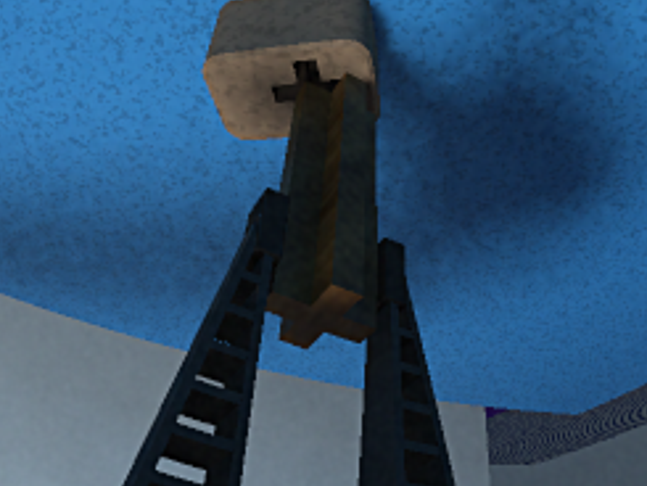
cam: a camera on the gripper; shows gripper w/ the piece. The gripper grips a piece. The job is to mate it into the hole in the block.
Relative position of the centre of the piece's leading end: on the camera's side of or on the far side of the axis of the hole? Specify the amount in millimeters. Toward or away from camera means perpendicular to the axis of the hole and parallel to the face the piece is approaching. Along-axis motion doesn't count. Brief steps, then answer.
Tip at (336, 106), hole at (311, 90)
Gap along the axis ≈ 3.4 mm
Pushed straight in, it lands at (336, 98)
Its miss has a component of 6.5 px away from the camera
Scale that way ≈ 2.24 px/mm
Offset = 6.5 / 2.24 = 2.9 mm
Answer: Far side, 2.9 mm
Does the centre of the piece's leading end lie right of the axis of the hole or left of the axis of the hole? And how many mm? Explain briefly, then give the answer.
Tip at (336, 106), hole at (311, 90)
Gap along the axis ≈ 3.4 mm
Pushed straight in, it lands at (336, 98)
Its miss has a component of 25.0 px right
Scale that way ≈ 3.09 px/mm
Offset = 25.0 / 3.09 = 8.1 mm
Answer: Right, 8.1 mm
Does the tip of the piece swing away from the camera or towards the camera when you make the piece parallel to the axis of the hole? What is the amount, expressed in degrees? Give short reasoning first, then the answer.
If it were straight, the piece would be seen about 44° from end-on
It's seen about 35° from end-on
Its tail end leans 44 - 35 = 9° towards the camera, so its tip points away from the camera
Answer: Towards, 9 degrees
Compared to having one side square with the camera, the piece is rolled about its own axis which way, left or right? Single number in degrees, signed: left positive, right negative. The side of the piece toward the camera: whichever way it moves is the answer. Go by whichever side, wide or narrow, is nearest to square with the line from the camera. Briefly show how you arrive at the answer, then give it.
Across its tip, its midline runs from (301, 89) to (370, 122)
Square to the camera, that would run from (296, 102) to (375, 109)
So it's rolled about 25° right
Answer: -25
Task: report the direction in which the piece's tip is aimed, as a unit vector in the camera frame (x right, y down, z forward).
[0.07, -0.58, 0.81]
